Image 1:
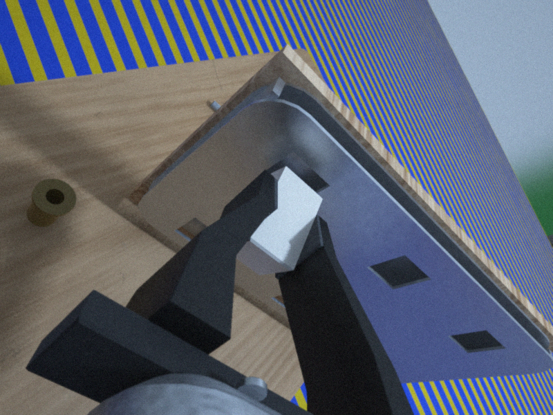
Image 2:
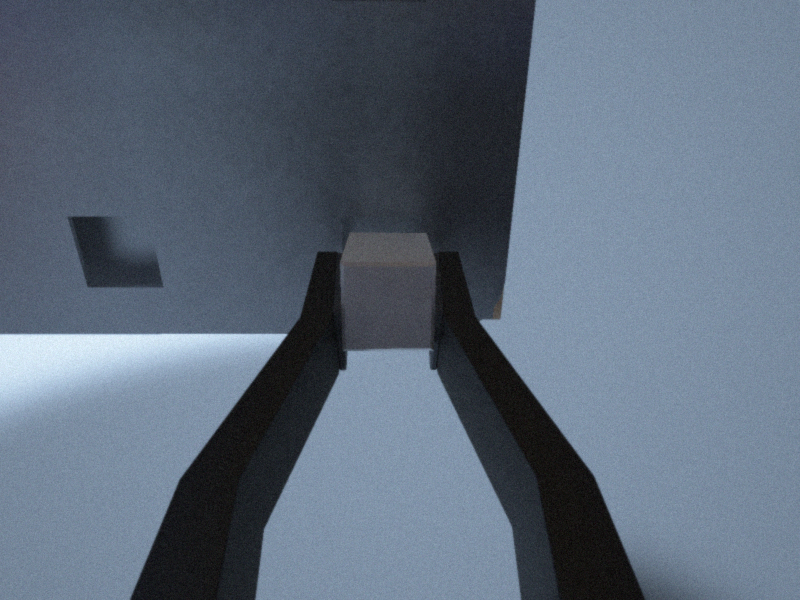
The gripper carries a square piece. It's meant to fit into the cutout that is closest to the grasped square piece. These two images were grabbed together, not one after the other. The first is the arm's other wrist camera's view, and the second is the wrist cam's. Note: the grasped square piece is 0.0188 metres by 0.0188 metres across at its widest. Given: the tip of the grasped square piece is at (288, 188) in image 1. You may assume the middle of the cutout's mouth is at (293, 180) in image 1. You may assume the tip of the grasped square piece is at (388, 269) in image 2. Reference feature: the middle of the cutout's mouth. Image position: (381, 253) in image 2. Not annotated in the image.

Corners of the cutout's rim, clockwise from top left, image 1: (258, 175), (293, 151), (330, 186), (294, 205)
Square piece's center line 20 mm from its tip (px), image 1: (268, 232)
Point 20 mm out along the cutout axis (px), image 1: (281, 219)
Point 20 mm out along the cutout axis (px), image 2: (380, 288)
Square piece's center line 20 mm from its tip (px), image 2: (388, 292)
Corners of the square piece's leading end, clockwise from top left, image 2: (353, 235), (423, 235), (421, 301), (354, 301)
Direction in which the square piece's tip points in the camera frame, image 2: [-0.02, -0.31, 0.95]
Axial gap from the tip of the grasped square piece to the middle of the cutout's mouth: 6.7 mm
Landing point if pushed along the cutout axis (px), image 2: (388, 257)
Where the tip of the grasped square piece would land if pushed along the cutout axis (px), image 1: (292, 176)
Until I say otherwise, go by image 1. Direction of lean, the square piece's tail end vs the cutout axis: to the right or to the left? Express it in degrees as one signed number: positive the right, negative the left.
-6
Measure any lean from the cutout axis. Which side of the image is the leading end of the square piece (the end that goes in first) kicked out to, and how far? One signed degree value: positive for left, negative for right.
-6°
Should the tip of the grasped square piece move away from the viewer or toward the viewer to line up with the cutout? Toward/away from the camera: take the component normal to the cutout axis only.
Away
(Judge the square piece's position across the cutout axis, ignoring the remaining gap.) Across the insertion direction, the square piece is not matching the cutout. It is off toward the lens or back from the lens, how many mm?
Toward the lens, 2.2 mm.
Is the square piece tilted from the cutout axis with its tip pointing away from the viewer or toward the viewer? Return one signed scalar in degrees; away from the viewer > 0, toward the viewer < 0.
-9
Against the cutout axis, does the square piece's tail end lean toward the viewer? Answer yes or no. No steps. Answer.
No
